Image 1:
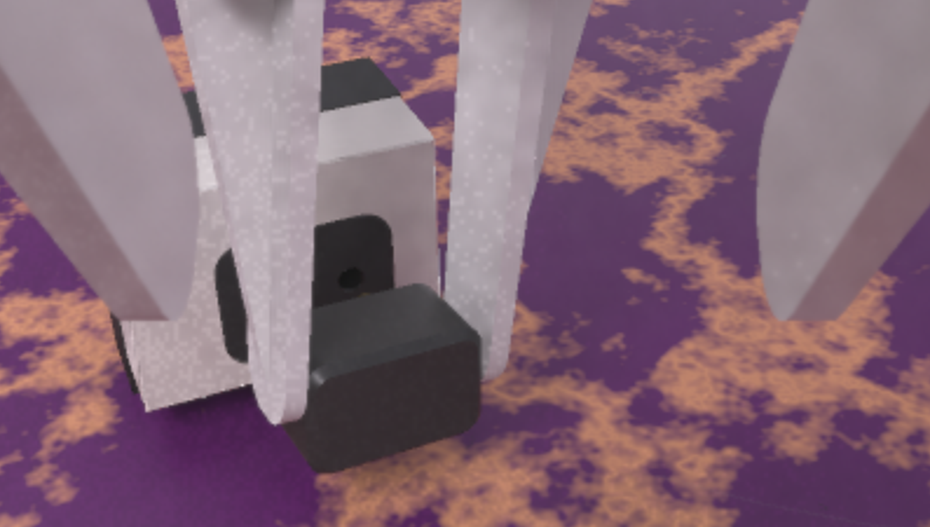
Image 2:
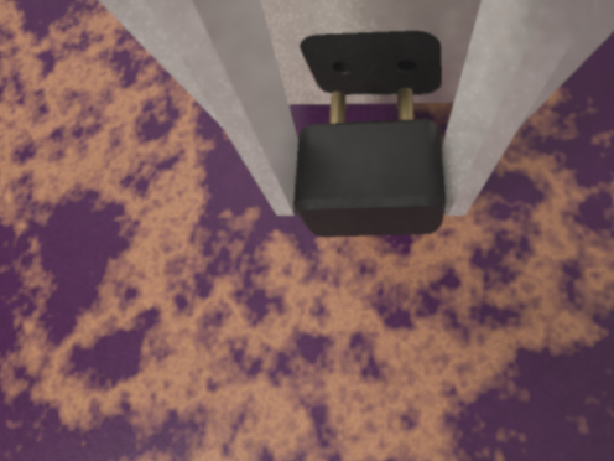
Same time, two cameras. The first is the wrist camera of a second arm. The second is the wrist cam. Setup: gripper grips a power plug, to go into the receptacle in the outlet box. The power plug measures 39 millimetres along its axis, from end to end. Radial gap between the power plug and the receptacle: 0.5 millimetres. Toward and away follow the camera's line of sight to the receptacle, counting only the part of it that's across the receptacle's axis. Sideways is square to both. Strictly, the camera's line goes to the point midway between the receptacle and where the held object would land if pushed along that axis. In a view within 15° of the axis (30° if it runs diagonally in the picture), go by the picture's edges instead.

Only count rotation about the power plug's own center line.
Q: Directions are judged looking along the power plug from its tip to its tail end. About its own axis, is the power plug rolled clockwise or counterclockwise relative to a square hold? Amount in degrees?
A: Clockwise, 5.0°
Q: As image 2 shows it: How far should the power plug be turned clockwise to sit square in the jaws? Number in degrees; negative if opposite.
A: 5.0
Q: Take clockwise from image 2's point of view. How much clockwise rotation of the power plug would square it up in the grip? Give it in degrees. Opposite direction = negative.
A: 5.0
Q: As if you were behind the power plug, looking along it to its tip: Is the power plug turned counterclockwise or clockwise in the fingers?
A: Counterclockwise
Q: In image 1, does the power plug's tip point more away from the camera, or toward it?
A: Away
